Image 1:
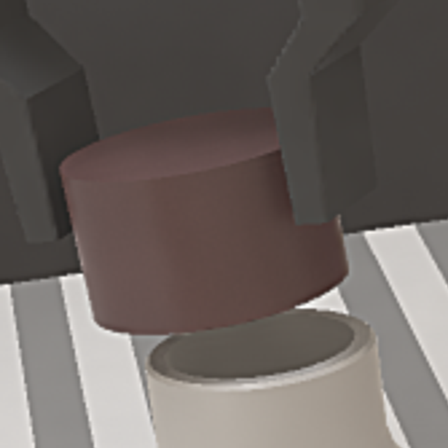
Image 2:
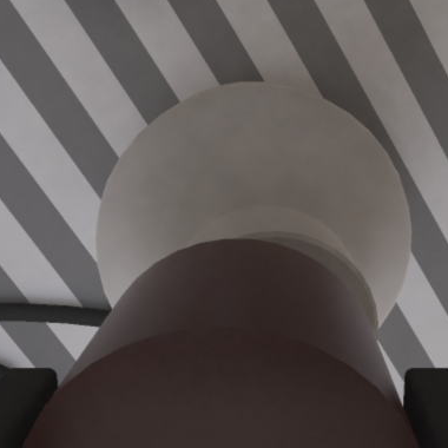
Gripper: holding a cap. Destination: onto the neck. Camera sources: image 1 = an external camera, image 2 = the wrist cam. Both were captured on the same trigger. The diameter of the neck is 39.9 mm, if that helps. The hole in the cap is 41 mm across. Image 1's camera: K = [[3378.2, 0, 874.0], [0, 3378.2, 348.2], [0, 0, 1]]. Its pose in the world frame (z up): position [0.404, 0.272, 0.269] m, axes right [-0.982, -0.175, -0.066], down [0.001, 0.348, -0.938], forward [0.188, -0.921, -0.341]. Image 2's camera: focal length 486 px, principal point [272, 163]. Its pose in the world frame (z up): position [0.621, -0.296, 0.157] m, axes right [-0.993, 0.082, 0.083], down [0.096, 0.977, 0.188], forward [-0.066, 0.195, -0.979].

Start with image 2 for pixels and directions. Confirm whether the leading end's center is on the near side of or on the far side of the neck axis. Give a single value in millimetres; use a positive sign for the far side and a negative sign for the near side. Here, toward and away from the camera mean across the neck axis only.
-1

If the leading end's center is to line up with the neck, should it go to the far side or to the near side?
Far side

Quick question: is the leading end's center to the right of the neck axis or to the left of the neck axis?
Left

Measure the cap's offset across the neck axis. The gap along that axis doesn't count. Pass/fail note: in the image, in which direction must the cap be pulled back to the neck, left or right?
Right

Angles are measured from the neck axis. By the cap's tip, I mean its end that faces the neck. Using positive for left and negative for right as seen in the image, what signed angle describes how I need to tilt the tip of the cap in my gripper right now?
5°

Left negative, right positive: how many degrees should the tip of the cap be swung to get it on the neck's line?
-5°

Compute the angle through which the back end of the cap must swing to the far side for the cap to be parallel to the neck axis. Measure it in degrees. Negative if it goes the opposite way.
+1

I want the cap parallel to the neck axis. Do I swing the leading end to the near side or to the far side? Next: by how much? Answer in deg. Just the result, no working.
1° to the near side
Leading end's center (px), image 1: [222, 293]
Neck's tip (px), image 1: [260, 345]
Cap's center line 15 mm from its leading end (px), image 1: [204, 210]
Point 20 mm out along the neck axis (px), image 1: [245, 236]
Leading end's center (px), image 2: [239, 370]
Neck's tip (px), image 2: [271, 338]
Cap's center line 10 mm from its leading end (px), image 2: [234, 412]
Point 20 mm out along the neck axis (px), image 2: [283, 415]
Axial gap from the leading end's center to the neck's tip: 9 mm
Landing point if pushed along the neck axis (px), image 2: [238, 338]
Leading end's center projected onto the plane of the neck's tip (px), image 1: [229, 344]

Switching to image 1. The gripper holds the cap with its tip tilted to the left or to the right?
The tip is tilted to the right.

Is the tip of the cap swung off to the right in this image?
Yes.
